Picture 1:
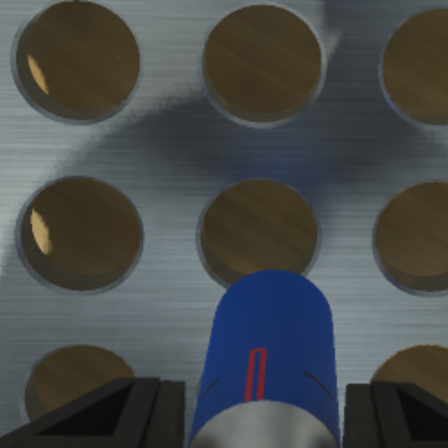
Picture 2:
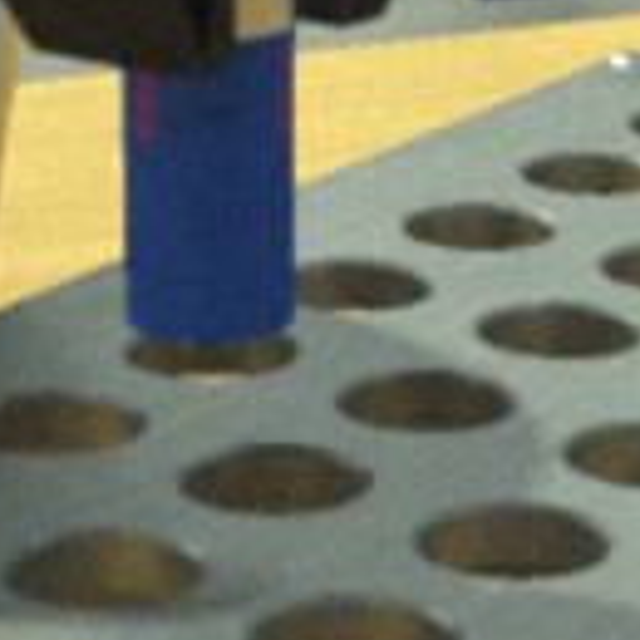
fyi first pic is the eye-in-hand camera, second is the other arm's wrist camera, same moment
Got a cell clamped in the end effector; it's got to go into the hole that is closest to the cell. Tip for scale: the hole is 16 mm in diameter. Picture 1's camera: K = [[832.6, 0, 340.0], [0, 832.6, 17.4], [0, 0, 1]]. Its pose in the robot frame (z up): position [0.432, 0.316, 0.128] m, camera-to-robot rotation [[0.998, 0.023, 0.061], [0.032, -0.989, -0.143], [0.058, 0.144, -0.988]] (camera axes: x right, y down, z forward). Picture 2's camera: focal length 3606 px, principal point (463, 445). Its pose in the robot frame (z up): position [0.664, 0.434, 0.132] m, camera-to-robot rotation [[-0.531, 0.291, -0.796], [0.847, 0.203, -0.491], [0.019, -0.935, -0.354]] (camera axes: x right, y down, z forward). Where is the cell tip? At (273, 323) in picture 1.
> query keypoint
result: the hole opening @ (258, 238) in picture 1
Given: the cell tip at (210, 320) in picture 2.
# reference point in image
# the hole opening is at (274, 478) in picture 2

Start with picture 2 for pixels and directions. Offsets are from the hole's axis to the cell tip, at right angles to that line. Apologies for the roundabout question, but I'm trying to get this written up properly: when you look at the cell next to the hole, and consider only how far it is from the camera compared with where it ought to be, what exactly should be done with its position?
Move it closer to the camera

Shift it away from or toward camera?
Toward

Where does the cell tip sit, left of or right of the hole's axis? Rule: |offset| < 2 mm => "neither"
Left

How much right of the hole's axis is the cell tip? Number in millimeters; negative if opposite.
-5.3

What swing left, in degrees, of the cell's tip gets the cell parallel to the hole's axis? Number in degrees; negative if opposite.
0

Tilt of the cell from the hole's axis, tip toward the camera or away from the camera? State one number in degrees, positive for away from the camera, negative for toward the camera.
-1
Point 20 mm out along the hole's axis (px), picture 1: (251, 310)
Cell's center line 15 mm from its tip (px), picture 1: (268, 400)
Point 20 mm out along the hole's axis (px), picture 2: (274, 255)
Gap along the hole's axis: 13.9 mm
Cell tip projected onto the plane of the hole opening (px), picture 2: (211, 475)
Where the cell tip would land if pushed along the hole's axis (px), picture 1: (275, 272)
